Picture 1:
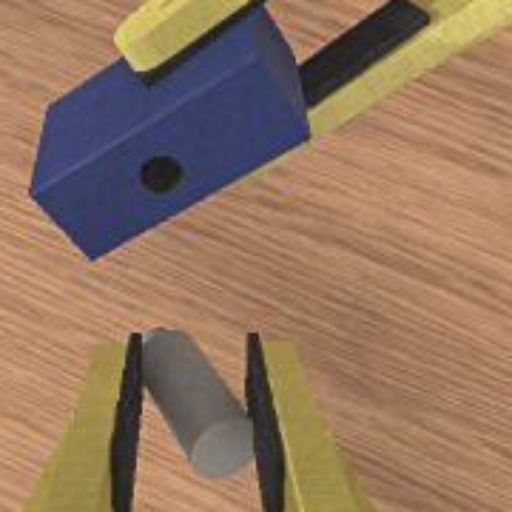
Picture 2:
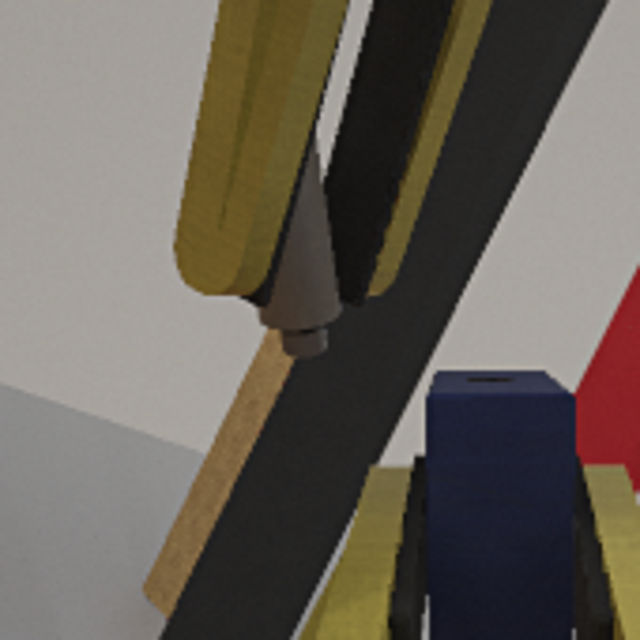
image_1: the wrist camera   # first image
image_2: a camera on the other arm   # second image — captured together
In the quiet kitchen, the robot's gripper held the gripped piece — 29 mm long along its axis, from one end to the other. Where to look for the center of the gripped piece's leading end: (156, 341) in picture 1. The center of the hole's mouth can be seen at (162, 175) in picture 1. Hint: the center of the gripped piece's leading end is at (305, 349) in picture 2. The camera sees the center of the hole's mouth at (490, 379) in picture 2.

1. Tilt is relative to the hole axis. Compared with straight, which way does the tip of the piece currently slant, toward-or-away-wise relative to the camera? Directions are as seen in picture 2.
Away from the camera
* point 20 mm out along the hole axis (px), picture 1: (159, 260)
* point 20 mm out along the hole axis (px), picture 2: (489, 208)
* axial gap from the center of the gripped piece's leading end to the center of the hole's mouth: 3.1 mm
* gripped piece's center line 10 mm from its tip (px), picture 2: (294, 279)
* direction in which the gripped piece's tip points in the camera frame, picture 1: [-0.37, -0.51, 0.77]
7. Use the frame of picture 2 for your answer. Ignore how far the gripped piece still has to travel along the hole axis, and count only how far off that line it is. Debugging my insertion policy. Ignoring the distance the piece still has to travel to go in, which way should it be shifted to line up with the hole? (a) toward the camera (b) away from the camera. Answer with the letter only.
a
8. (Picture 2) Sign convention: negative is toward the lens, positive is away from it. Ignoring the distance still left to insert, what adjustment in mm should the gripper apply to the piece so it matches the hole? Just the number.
-19.6
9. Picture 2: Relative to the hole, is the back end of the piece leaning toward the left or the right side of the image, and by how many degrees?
Toward the left side, 5 degrees
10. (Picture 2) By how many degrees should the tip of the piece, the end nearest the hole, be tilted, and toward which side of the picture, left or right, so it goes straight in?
5° to the left
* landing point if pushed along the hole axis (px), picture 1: (156, 329)
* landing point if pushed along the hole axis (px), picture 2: (305, 371)
